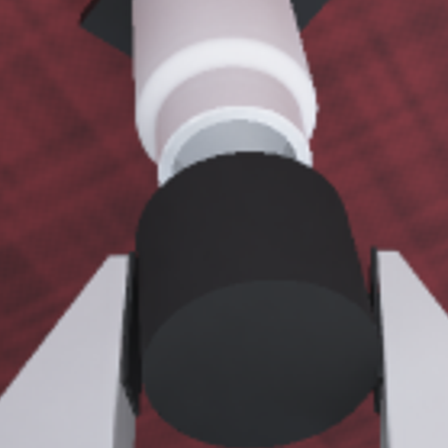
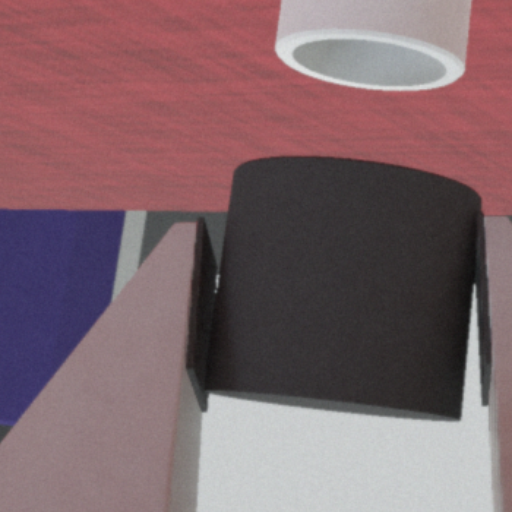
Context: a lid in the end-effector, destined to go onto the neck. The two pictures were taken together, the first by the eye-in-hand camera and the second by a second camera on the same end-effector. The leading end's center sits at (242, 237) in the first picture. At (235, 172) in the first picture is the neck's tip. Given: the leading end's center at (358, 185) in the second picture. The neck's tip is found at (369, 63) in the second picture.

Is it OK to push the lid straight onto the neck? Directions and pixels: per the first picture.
Yes. It's lined up and straight, so push it straight on.
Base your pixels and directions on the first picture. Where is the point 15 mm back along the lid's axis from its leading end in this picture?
(256, 325)
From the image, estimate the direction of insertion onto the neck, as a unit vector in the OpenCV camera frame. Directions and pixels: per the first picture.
[-0.13, -0.58, 0.80]
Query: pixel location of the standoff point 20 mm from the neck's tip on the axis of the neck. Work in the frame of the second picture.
(346, 257)
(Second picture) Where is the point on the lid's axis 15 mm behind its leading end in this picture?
(340, 336)
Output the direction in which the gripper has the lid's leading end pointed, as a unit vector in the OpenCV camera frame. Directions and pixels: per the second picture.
[0.11, -0.96, 0.25]
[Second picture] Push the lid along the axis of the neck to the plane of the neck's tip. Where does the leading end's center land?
(372, 64)
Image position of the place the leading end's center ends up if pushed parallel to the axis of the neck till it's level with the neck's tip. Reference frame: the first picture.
(232, 172)
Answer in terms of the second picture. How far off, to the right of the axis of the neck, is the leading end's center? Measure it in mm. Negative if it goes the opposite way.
0.3
